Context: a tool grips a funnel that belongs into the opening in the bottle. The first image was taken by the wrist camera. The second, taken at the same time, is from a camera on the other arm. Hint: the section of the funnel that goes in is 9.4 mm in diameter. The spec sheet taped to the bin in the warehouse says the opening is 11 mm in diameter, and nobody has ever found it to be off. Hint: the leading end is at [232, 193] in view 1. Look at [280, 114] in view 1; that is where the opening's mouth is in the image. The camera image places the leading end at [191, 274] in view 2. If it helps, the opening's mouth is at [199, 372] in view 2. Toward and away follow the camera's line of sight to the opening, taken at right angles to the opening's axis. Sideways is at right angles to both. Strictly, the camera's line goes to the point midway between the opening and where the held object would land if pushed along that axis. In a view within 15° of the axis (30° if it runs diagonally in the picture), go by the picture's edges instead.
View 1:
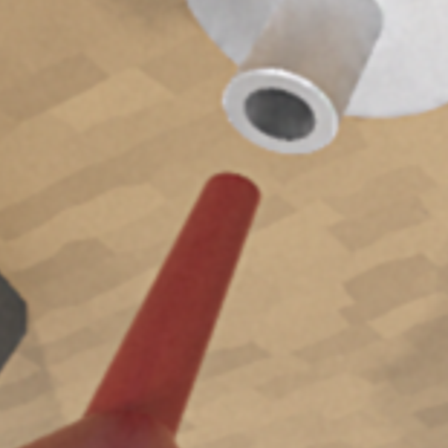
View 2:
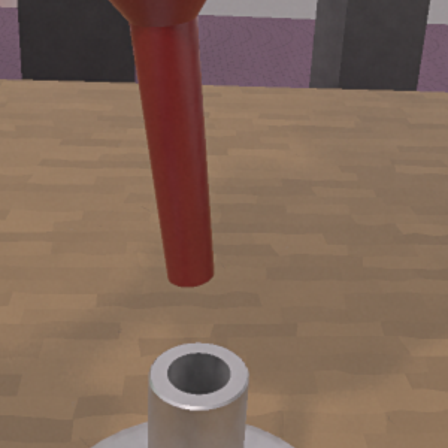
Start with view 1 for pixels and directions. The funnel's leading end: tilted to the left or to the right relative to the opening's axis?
Left

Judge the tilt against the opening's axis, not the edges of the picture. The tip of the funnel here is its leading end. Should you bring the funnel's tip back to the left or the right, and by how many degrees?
The right, 3.0°

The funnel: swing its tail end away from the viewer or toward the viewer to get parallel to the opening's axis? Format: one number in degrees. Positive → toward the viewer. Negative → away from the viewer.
-6.3

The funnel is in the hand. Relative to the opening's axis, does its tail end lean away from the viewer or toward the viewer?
Toward

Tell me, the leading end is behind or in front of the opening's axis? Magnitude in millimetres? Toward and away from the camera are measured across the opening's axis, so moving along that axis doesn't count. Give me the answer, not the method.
In front, 2.7 mm
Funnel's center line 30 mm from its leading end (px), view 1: [161, 354]
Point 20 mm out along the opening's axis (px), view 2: [203, 273]
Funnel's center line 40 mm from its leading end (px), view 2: [164, 29]
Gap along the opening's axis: 21.1 mm
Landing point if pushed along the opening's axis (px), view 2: [187, 380]
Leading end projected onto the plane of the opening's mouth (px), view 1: [281, 102]

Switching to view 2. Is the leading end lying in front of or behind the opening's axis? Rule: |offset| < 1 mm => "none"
In front

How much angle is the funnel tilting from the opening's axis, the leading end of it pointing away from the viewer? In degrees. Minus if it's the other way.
0.7

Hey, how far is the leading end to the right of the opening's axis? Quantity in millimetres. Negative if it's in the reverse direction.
-2.0

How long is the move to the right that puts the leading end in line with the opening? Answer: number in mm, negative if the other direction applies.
2.0
